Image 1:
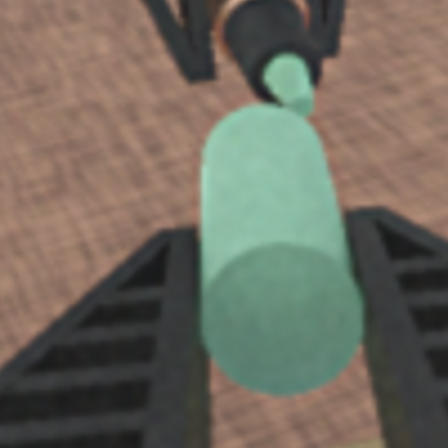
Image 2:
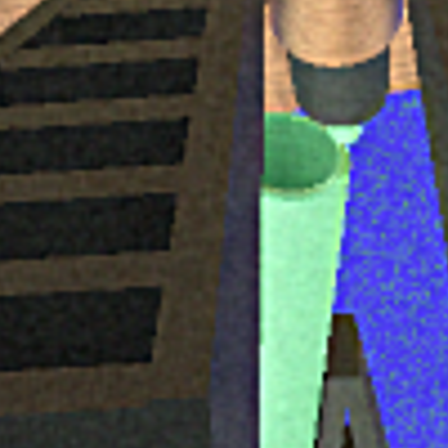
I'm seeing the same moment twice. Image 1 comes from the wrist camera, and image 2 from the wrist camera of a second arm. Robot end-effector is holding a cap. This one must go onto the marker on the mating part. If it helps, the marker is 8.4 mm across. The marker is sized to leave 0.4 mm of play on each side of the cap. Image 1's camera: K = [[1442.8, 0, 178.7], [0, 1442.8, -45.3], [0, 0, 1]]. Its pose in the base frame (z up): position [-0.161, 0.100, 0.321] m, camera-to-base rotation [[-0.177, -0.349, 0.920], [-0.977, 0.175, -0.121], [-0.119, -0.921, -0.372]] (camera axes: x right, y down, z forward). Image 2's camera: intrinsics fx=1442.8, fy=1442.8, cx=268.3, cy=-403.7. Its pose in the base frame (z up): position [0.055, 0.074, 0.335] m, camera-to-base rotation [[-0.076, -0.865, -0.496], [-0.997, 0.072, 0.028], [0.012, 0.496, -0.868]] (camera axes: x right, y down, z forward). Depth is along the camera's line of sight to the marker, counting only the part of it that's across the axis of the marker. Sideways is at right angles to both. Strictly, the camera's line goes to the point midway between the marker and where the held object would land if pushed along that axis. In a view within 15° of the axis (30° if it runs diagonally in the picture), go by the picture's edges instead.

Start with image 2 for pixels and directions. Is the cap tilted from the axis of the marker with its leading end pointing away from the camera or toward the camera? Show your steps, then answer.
Leading end at (285, 152)
20 mm back along its center line: (263, 340)
If it were straight, that would be at (300, 276)
The difference has a component of 67.6 px toward the camera
At about 10.86 px/mm, that's 67.6 / 10.86 = 6.2 mm
Its back end leans asin(6.2 / 20) = 18° that way, so its leading end points away from the camera
Answer: Away

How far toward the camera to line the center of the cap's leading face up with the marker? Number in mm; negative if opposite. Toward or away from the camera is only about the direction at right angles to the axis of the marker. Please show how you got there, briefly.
Image 2: leading end at (285, 152), marker at (344, 130)
Image 1: leading end at (263, 162), marker at (301, 107)
Let g be the gap along the axis, d the offset away from image 2's camera, and s the offset to the right in image 2
s ≈ -5.0 mm
In image 2 it looks 1.4 mm out along the axis: 0.55 g - 0.83 d - 0.03 s = 1.4
In image 1 it looks 3.0 mm out along the axis: 0.6 g + 0.75 d + 0.28 s = 3.0
Solving: g = 5.0 mm, d = 1.8 mm
Answer: 1.8

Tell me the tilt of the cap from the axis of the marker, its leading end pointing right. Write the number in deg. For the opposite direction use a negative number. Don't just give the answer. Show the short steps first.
Leading end at (285, 152)
20 mm back along its center line: (263, 340)
If it were straight, that would be at (300, 276)
The difference has a component of 40.0 px left
At about 11.01 px/mm, that's 40.0 / 11.01 = 3.6 mm
Its back end leans asin(3.6 / 20) = 10° that way, so its leading end points right
Answer: 10

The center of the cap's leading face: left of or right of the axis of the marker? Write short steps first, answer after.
Leading end at (285, 152), marker at (344, 130)
Gap along the axis ≈ 5.1 mm
Pushed straight on, it lands at (281, 116)
Its miss has a component of 61.5 px left
Scale that way ≈ 12.18 px/mm
Offset = 61.5 / 12.18 = 5.0 mm
Answer: Left

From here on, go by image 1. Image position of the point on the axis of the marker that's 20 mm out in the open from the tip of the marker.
(365, 237)

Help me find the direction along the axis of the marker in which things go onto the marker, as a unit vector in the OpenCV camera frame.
[-0.19, -0.45, 0.87]

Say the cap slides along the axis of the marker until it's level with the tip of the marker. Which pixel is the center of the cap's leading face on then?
(250, 131)
